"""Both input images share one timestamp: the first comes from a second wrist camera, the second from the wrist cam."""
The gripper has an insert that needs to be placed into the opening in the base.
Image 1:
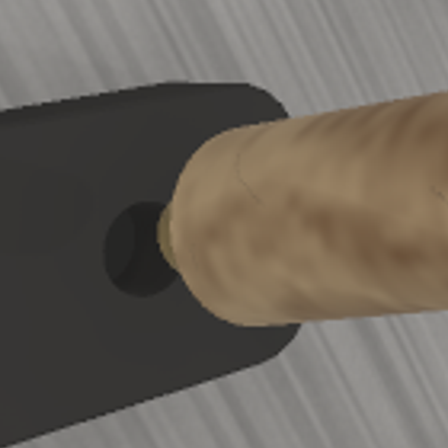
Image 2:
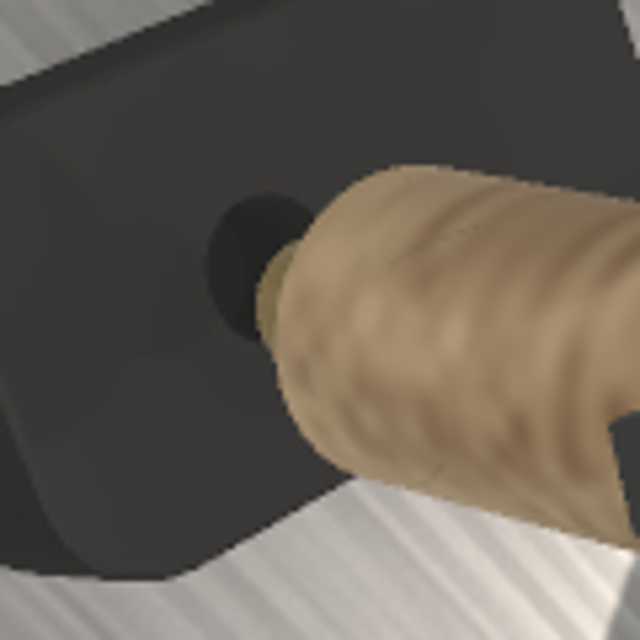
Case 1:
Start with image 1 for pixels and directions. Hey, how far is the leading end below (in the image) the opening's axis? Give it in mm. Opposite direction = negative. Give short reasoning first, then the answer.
Leading end at [192, 233], opening at [146, 248]
Gap along the axis ≈ 5.2 mm
Pushed straight in, it lands at [160, 229]
Its miss has a component of 21.4 px toward the top of the picture
Scale that way ≈ 11.03 px/mm
Offset = 21.4 / 11.03 = 1.9 mm
Answer: -1.9
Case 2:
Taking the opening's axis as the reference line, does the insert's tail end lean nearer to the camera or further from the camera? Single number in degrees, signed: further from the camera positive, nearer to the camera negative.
1
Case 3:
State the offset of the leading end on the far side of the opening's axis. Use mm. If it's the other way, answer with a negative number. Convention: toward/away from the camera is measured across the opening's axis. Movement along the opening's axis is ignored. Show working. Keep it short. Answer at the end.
Image 1: leading end at [192, 233], opening at [146, 248]
Image 2: leading end at [311, 302], opening at [271, 269]
Let g be the gap along the axis, d the offset away from image 1's camera, and s the offset downward in image 1
s ≈ -1.9 mm
In image 1 it looks 3.8 mm out along the axis: 0.54 g + 0.84 d + 0.01 s = 3.8
In image 2 it looks 2.1 mm out along the axis: 0.57 g - 0.82 d - 0.01 s = 2.1
Solving: g = 5.3 mm, d = 1.1 mm
Answer: 1.1
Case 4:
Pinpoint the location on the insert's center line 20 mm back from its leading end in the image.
[336, 214]
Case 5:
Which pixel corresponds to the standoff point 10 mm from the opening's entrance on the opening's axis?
[208, 258]
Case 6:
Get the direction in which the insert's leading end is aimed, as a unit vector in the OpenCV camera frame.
[-0.75, 0.17, 0.64]
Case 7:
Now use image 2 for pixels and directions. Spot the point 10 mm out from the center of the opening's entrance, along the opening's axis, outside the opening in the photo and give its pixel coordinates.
[377, 263]
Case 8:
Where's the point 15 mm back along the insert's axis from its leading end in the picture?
[480, 339]
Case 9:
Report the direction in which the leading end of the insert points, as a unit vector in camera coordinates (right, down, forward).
[-0.73, -0.14, 0.67]
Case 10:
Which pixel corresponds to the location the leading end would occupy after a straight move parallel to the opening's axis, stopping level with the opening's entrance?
[257, 304]
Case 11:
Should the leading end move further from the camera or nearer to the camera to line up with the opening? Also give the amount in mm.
1.1 mm further
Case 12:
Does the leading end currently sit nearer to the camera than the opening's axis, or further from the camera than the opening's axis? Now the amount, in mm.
1.1 mm nearer
